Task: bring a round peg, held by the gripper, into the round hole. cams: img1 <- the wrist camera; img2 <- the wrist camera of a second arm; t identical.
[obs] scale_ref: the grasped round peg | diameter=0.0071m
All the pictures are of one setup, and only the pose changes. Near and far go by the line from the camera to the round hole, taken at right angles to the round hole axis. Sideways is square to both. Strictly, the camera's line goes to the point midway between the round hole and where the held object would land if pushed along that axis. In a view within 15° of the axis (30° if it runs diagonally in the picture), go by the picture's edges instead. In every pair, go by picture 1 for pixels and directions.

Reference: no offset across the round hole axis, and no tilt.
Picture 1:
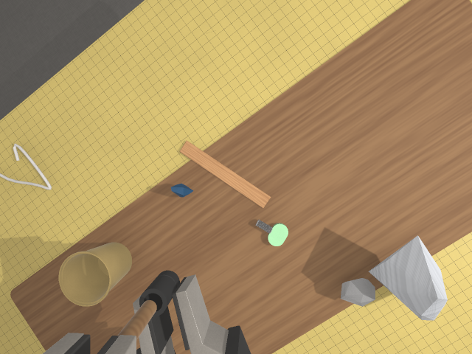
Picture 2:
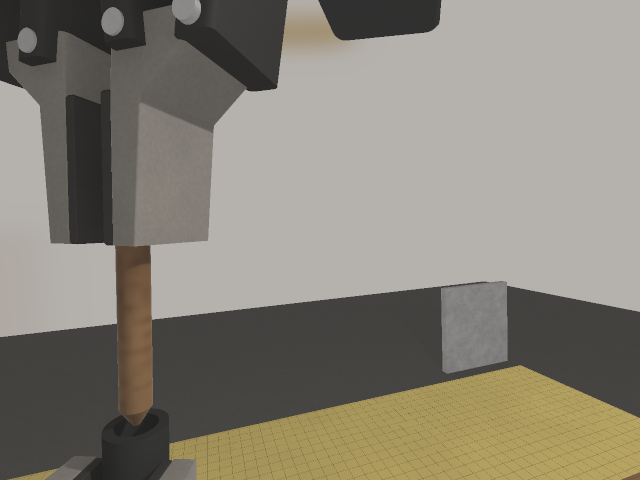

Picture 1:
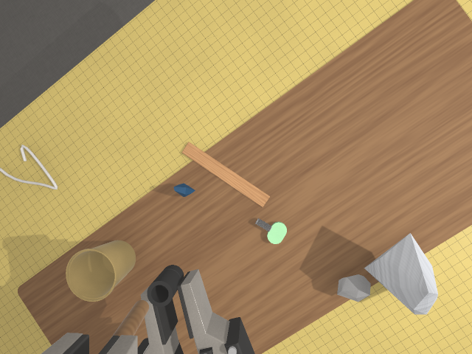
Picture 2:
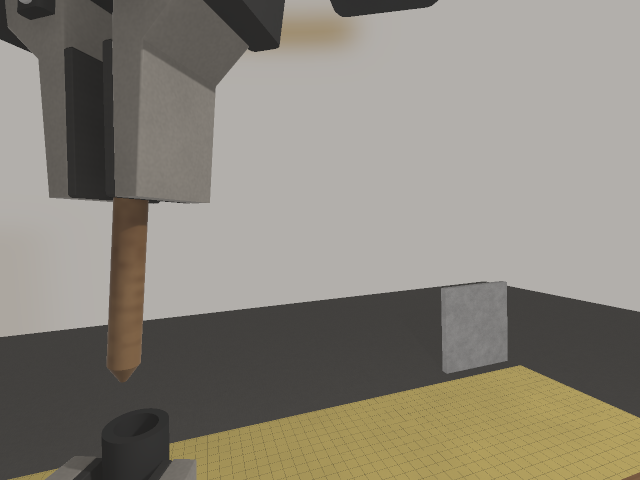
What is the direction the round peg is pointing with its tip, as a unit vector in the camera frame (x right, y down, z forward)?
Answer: [-0.03, -0.02, 1.00]
